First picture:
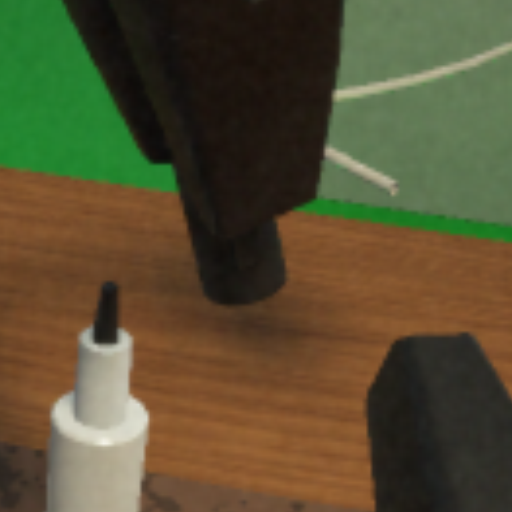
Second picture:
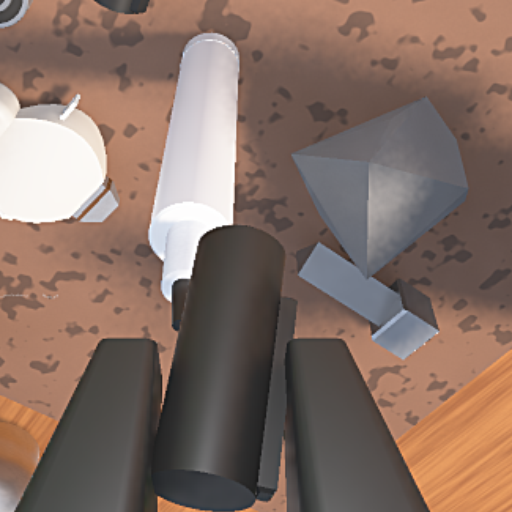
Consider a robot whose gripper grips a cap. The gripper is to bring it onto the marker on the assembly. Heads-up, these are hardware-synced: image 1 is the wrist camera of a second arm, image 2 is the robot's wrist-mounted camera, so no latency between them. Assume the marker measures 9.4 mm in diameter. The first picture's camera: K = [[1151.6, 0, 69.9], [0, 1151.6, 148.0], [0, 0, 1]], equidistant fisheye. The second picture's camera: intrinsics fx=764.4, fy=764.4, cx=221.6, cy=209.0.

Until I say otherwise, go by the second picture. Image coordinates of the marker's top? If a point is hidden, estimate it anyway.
[180, 325]

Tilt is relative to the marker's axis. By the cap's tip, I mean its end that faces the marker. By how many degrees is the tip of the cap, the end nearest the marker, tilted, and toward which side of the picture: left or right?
6° to the right

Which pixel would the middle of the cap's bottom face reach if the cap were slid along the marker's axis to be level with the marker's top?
[241, 238]

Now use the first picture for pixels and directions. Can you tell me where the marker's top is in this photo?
[109, 286]

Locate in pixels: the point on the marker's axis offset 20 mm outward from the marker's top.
[118, 171]

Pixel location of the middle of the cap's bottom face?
[245, 283]

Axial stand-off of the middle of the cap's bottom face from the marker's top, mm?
3.4 mm

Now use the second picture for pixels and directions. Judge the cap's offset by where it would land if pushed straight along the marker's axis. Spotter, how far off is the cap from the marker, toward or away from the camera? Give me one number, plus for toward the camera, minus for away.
+19.3 mm

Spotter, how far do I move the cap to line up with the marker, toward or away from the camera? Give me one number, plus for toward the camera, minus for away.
-19.3 mm

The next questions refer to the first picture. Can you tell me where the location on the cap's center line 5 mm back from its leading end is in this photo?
[239, 256]

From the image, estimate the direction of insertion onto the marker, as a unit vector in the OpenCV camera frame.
[-0.05, 0.92, 0.39]

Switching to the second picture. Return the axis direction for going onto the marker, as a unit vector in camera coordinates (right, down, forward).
[0.03, -0.56, 0.83]

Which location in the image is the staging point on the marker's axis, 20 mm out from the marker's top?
[169, 418]

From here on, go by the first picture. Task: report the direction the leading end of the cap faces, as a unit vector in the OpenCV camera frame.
[0.26, 0.90, 0.35]

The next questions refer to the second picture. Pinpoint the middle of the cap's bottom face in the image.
[241, 251]

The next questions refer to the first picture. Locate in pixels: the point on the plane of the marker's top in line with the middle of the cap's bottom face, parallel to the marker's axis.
[242, 302]

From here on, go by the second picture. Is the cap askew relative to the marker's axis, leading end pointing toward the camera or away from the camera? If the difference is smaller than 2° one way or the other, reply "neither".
toward

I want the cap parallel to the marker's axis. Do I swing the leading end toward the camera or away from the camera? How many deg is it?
away, 17°

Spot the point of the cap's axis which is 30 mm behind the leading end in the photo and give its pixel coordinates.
[209, 438]
